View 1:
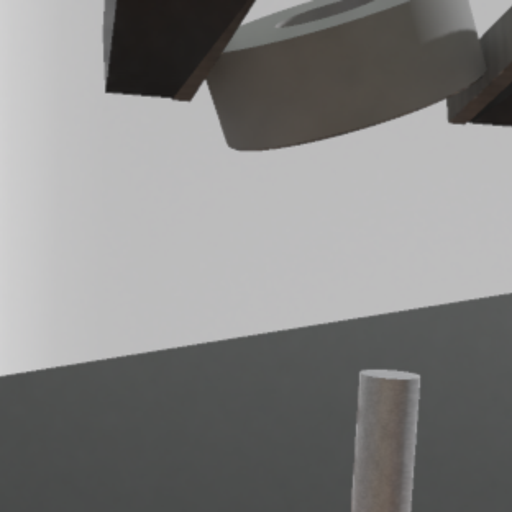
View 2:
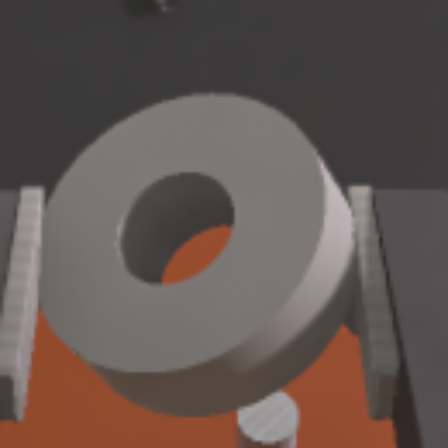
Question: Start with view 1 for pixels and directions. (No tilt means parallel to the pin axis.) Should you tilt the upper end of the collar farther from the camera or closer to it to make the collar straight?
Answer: farther
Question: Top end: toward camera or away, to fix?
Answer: away
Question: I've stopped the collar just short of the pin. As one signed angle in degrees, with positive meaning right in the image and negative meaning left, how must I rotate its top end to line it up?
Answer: 20°
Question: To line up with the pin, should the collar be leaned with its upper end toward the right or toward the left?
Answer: Its upper end should be leaned toward the right.
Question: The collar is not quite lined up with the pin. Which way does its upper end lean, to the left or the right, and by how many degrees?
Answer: To the left, 20°
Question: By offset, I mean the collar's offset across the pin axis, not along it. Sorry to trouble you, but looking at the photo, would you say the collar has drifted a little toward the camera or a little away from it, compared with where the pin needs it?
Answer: toward
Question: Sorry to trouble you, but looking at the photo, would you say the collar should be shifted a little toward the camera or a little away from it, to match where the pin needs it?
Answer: away
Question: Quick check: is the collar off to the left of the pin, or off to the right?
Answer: It's off to the left.
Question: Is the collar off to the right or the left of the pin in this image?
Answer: The left
